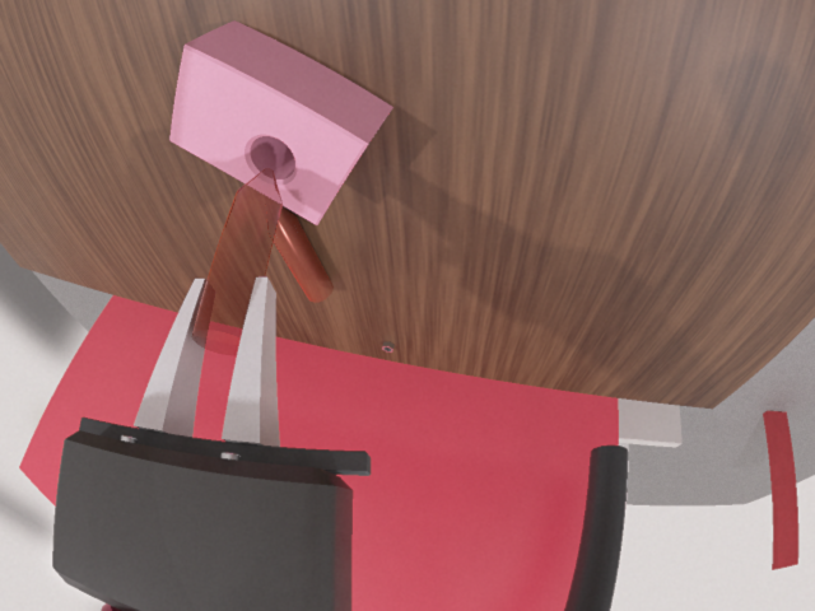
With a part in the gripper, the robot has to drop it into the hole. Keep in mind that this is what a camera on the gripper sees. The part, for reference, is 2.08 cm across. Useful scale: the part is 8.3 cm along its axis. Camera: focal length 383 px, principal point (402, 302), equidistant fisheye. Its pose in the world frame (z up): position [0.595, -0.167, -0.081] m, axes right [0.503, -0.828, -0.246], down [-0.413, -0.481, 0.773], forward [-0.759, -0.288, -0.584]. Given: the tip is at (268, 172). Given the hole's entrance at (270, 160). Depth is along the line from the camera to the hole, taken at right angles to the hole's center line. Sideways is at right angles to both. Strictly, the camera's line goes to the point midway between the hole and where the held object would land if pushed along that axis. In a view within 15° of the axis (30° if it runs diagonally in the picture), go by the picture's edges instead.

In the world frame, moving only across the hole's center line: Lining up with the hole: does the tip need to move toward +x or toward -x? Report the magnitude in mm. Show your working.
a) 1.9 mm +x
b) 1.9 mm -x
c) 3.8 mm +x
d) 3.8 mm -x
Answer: Move to the right ≈ -3.0 mm, along [-0.26, -0.97, 0.00]
Move further from the camera ≈ -3.1 mm, along [-0.97, 0.26, 0.00]
x: -3.0 × -0.26 + -3.1 × -0.97 = 3.8 mm
=> c

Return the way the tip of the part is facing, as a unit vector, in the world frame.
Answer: [-0.02, 0.28, -0.96]

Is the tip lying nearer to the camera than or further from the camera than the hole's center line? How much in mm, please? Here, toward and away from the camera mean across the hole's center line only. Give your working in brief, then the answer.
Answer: Tip at (268, 172), hole at (270, 160)
Gap along the axis ≈ 3.2 mm
Pushed straight in, it lands at (271, 168)
Its miss has a component of 4.8 px further from the camera
Scale that way ≈ 1.55 px/mm
Offset = 4.8 / 1.55 = 3.1 mm
=> 3.1 mm further

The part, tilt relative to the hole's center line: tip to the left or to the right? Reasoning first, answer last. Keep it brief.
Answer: Tip at (268, 172)
50 mm back along its center line: (240, 262)
If it were straight, that would be at (207, 249)
The difference has a component of 34.1 px to the right
At about 2.61 px/mm, that's 34.1 / 2.61 = 13.1 mm
Its tail end leans asin(13.1 / 50) = 15° that way, so its tip points to the left
=> Left
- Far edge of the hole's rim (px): (258, 174)
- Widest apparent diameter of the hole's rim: 51 px
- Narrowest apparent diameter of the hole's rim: 37 px
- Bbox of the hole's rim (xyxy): [248, 138, 293, 182]
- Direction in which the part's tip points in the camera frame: [0.00, -0.87, 0.50]
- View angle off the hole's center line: 45°
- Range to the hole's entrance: 17.9 cm
